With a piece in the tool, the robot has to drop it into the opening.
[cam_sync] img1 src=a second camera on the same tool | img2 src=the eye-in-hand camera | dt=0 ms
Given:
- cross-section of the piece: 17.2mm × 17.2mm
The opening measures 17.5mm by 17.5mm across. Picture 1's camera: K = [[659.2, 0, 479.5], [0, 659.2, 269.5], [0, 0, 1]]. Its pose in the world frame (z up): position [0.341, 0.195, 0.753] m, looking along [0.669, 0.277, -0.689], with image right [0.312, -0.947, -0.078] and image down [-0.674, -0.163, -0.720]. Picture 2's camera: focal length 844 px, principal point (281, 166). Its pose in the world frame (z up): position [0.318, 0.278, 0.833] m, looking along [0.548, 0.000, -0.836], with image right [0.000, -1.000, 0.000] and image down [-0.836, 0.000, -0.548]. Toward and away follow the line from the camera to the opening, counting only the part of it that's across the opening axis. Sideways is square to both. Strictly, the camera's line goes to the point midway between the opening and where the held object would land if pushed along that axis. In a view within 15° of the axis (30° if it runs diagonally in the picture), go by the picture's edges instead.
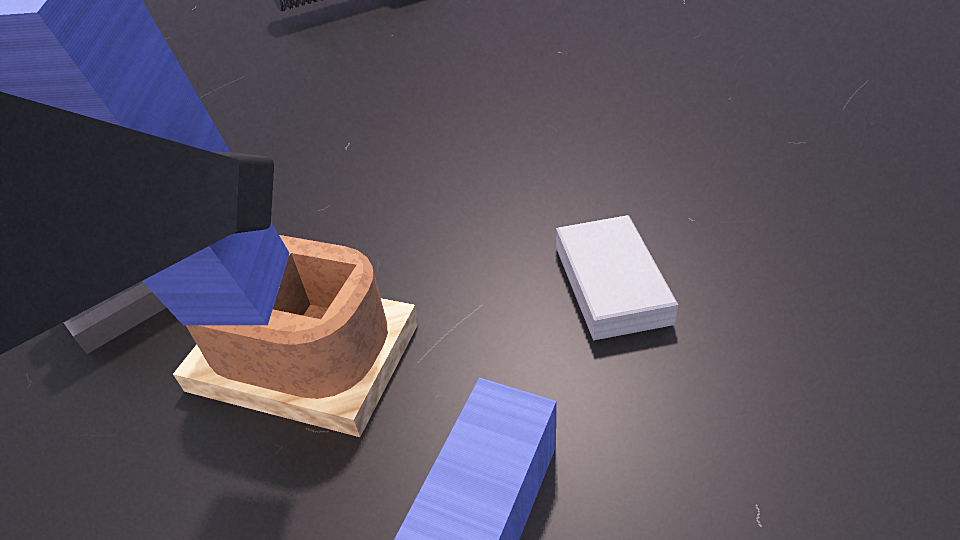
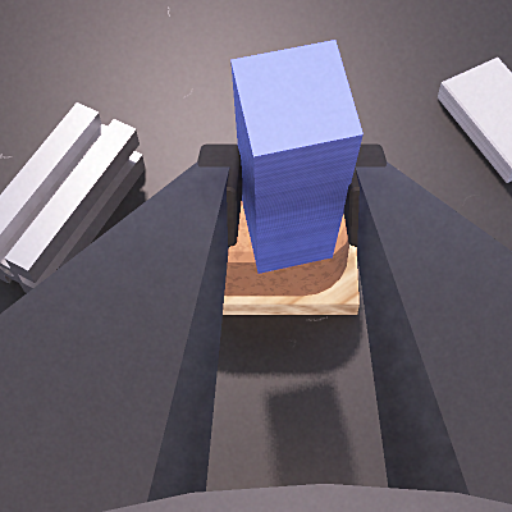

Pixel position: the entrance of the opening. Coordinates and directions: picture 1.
(305, 284)
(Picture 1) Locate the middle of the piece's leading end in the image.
(238, 288)
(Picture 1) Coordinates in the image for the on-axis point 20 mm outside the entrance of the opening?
(279, 215)
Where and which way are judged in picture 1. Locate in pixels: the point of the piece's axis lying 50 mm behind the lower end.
(87, 84)
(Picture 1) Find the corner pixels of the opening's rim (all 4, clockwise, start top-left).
(291, 252), (356, 264), (321, 319), (251, 304)
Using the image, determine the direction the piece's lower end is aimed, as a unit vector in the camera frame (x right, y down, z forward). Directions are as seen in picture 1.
[0.12, 0.58, 0.80]
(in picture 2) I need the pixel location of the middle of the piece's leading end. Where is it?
(286, 230)
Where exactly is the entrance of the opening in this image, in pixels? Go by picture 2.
(298, 202)
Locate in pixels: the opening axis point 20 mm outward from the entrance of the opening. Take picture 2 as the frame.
(299, 158)
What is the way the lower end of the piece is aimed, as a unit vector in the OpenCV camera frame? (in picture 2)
[-0.02, 0.39, 0.92]
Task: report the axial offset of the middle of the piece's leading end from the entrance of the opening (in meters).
0.013 m
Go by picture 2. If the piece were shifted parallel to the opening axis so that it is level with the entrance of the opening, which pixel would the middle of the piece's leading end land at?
(286, 256)
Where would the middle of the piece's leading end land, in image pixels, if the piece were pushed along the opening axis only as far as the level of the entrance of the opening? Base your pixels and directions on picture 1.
(258, 330)
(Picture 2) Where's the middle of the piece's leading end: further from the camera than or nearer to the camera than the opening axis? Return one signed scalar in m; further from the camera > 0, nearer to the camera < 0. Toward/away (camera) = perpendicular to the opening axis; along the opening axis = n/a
-0.015
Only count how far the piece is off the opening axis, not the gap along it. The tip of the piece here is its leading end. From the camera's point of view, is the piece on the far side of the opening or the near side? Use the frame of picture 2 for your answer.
The near side
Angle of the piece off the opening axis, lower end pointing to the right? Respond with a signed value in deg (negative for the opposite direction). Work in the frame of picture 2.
-1
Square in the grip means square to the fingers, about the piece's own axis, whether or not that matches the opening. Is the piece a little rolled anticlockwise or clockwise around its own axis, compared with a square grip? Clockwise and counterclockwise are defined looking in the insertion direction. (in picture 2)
anticlockwise
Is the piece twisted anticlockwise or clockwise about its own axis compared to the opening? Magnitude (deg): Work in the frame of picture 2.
anticlockwise, 13°
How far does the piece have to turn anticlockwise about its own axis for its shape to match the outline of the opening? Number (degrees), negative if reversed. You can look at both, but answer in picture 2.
-13
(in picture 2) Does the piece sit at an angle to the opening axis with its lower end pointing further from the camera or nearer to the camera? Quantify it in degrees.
further, 11°
